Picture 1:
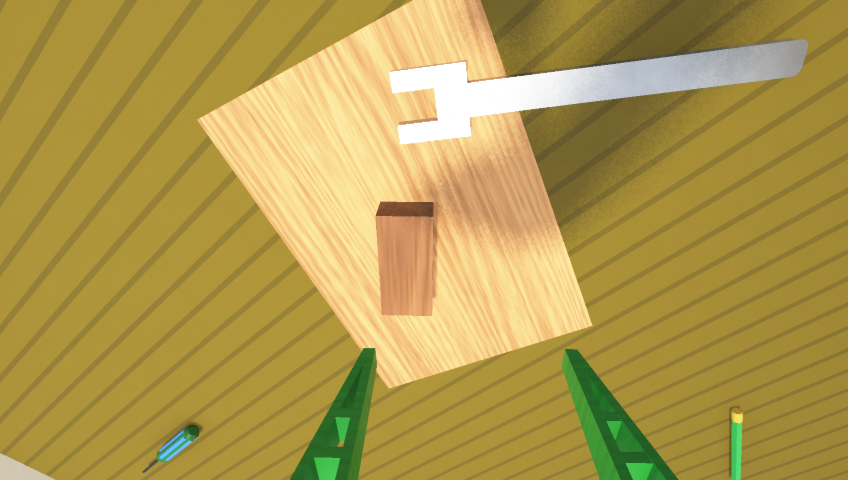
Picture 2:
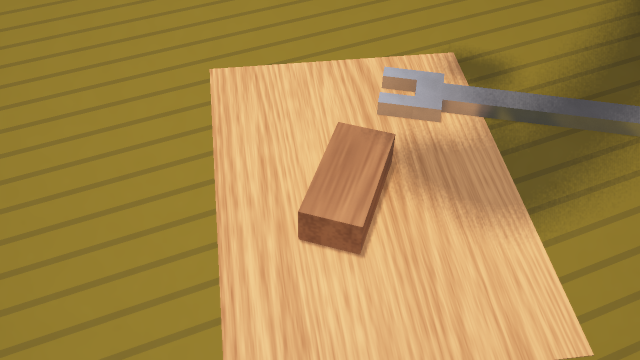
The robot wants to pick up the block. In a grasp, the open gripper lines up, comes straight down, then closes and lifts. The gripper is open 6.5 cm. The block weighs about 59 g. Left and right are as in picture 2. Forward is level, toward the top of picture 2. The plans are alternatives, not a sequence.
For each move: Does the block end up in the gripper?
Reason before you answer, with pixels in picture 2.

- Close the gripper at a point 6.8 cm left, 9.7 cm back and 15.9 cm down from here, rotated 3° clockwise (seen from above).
Open fingertips: (274, 222) and (374, 249)
Their height above the table: 1.9 cm
Way in: clear.
Between the pads: nothing. They close 0.3 cm to the side of it.
Answer: No

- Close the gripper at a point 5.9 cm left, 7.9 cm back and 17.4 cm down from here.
Open fingertips: (288, 218) and (385, 240)
Their height above the table: 0.4 cm
Way in: clear.
The fingers overlap it by 2.3 cm from their tips.
Width at the pads: 4.1 cm
Once gripped, the pads press on it head-on.
Weight: about 59 g
Center of mass: (348, 184), 3.2 cm horizontally from the middle of where it's gripped
The pads can hold that.
Answer: Yes
